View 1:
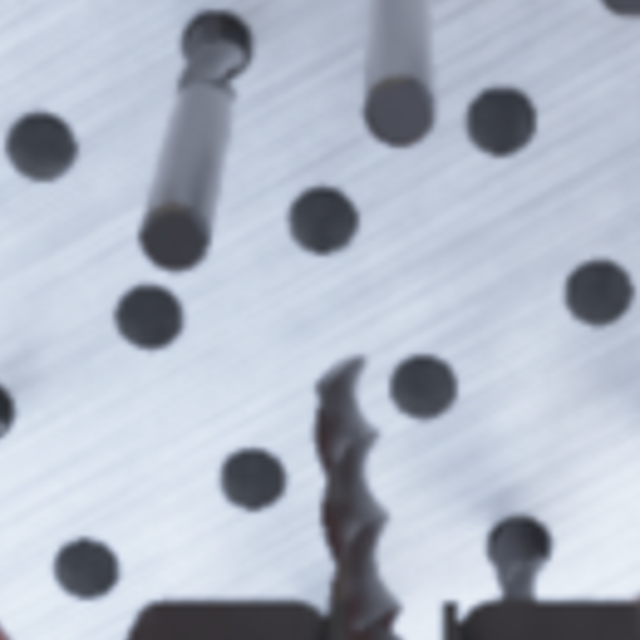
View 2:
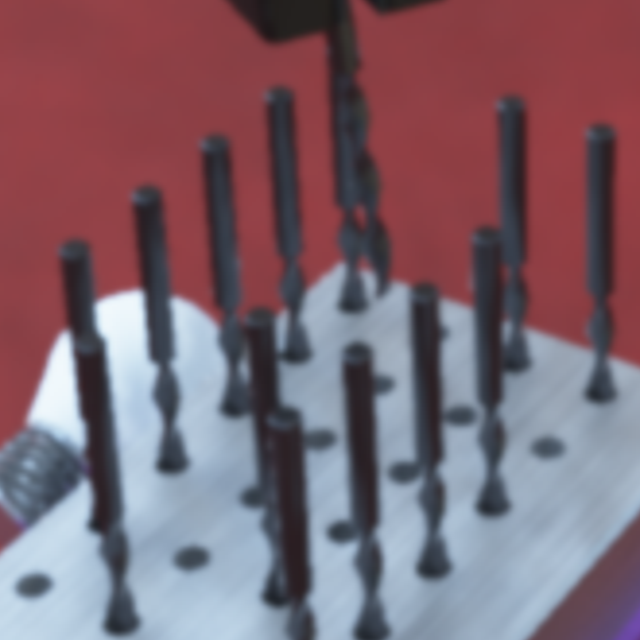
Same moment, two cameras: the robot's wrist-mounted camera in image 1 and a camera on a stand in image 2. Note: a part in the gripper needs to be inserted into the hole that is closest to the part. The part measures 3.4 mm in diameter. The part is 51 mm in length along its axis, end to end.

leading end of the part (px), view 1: (340, 376)
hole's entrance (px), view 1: (322, 220)
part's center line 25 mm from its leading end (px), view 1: (367, 619)
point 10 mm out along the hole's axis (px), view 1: (319, 271)
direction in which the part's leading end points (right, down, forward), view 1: [-0.06, -0.51, 0.86]
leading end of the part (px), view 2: (383, 290)
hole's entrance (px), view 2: (404, 472)
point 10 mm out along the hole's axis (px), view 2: (401, 404)
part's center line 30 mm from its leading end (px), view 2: (344, 55)
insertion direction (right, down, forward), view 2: [-0.04, 0.86, 0.51]
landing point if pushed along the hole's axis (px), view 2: (391, 474)
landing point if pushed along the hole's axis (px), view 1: (347, 227)

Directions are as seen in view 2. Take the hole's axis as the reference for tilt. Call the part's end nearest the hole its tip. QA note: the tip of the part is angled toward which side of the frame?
Right

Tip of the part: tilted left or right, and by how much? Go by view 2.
Right by 6°

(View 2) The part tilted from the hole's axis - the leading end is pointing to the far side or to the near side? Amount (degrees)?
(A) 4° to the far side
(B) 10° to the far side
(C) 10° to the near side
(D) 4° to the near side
D

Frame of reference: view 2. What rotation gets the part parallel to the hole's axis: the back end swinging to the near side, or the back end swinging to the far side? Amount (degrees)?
near side, 4°

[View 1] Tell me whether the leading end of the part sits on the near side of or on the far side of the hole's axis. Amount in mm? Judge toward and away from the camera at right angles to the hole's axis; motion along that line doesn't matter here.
far side, 0.3 mm

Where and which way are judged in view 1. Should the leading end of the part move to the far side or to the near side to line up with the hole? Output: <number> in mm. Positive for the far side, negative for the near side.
-0.3

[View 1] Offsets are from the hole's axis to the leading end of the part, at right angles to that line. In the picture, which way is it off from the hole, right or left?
right
